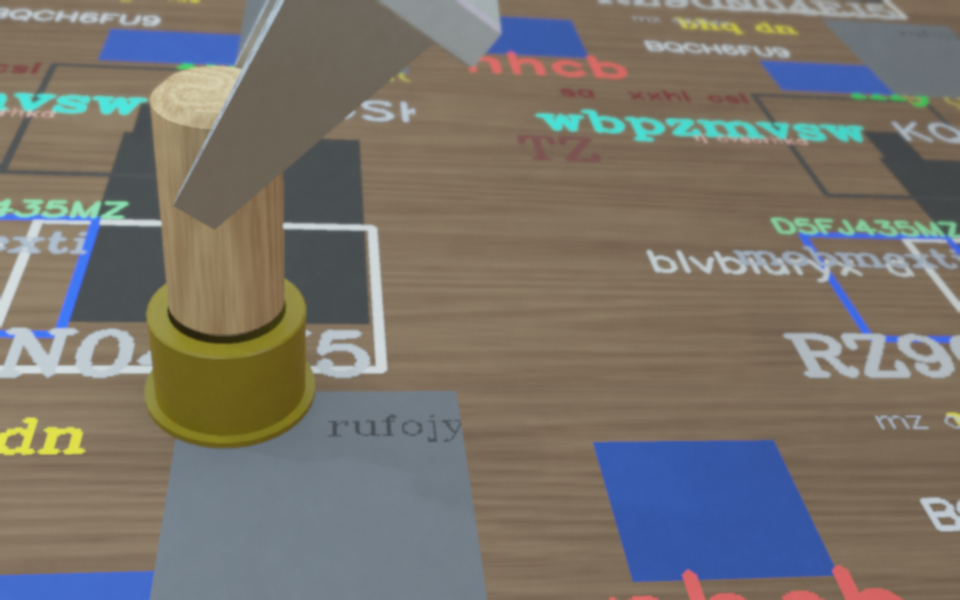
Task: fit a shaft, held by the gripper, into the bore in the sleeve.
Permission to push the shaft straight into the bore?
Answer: Yes. It's lined up and straight, so slide it straight in.

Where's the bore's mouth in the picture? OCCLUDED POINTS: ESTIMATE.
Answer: (227, 308)

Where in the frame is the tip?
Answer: (227, 307)

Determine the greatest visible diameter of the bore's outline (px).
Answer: 119

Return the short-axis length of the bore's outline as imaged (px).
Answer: 69

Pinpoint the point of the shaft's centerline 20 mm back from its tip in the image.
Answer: (223, 222)

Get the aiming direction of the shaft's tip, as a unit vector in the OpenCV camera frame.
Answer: [-0.10, 0.81, 0.58]

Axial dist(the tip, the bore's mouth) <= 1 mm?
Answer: yes

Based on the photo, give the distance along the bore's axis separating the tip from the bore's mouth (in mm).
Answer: 0

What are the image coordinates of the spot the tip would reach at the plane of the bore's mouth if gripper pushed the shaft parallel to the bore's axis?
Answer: (227, 308)
